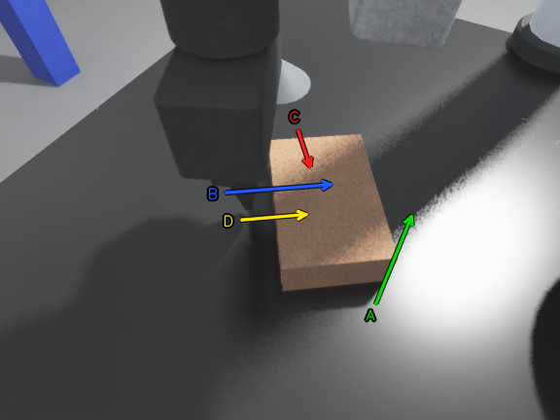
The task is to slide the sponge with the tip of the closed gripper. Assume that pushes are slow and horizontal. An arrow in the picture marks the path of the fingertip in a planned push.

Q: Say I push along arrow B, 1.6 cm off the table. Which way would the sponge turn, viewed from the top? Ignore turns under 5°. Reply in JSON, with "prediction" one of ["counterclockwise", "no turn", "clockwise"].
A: {"prediction": "clockwise"}
